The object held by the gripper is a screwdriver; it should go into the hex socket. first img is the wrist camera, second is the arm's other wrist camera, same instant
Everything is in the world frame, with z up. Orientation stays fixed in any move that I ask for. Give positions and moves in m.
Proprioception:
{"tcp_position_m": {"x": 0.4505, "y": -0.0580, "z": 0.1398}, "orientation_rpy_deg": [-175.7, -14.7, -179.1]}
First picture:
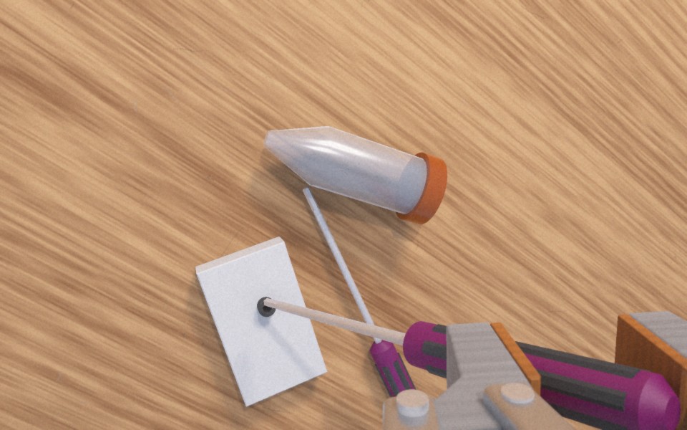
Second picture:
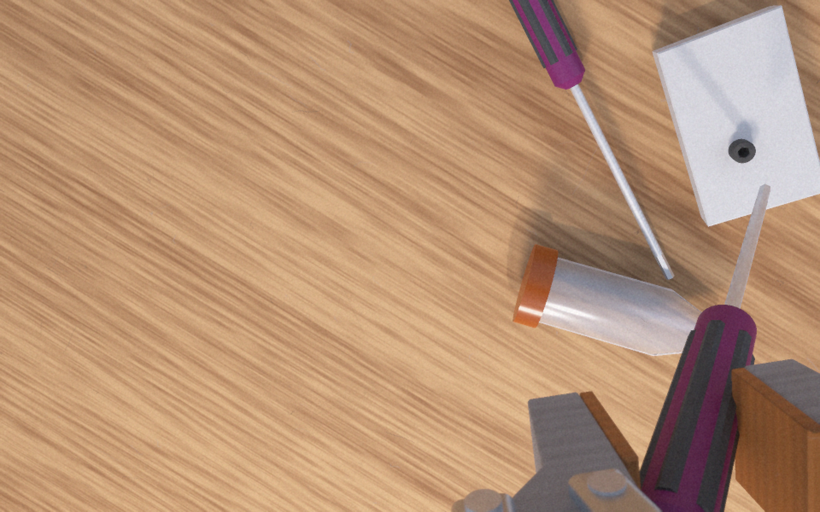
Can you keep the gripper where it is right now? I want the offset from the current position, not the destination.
{"x": 0.0000, "y": 0.0000, "z": 0.0000}
